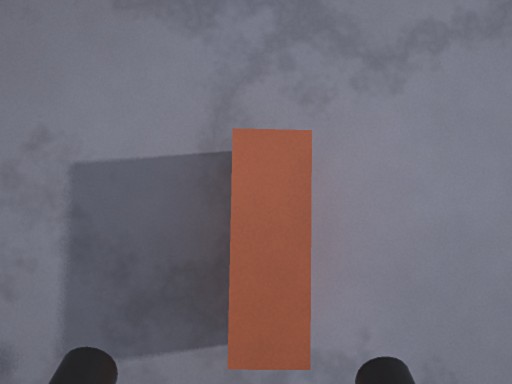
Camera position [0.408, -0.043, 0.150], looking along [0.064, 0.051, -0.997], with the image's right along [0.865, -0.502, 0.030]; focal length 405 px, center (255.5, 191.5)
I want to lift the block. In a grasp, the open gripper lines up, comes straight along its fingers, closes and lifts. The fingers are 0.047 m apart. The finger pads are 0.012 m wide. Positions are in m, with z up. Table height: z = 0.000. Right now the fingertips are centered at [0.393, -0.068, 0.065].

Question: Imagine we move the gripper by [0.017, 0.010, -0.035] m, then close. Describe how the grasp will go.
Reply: It's held firmly, and lifts cleanly.

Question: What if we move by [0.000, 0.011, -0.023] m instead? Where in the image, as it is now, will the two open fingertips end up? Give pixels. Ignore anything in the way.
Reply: [127, 296] and [308, 302]

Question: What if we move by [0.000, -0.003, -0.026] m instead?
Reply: [155, 339] and [332, 344]
